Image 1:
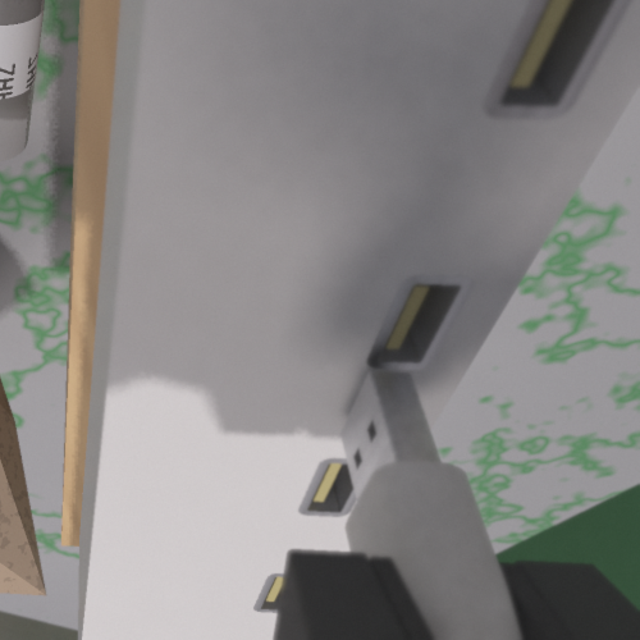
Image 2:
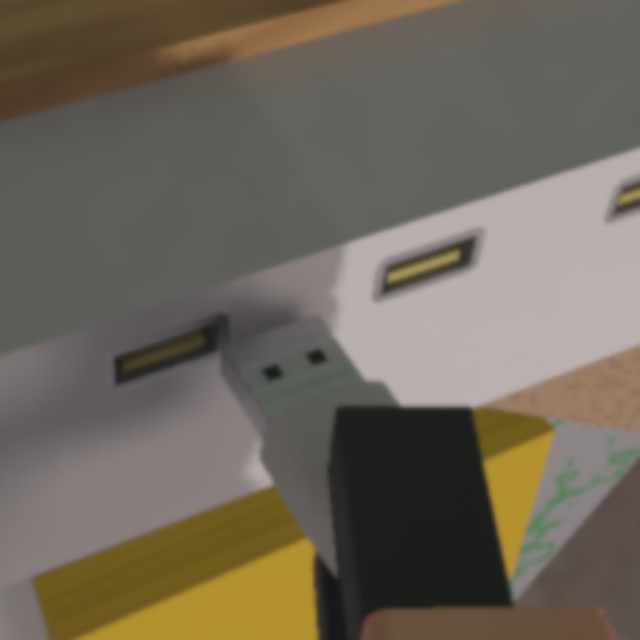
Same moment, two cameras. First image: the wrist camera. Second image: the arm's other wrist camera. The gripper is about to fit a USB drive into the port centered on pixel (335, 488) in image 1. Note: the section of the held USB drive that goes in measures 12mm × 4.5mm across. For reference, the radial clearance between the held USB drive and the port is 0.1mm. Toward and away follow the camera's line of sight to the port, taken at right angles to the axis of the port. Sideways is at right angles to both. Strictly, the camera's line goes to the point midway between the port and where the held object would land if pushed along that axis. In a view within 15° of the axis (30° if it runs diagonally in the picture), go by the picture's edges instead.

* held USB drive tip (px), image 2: [269, 342]
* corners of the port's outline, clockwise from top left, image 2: [385, 265], [477, 234], [470, 264], [379, 295]
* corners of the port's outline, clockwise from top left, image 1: [329, 462], [366, 464], [340, 512], [306, 510]
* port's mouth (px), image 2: [428, 265]
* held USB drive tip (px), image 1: [373, 403]
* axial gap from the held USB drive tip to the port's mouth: 2 mm
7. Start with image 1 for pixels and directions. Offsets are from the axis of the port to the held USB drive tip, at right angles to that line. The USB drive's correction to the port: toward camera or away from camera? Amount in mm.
Away from camera, 20 mm.
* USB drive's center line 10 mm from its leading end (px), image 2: [312, 407]
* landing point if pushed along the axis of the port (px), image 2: [261, 331]
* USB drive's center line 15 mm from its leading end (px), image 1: [409, 525]
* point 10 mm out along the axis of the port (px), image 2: [475, 323]
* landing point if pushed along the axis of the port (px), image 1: [369, 390]
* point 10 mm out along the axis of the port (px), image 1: [351, 559]
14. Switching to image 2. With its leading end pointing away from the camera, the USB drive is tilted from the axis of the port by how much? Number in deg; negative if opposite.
0.0
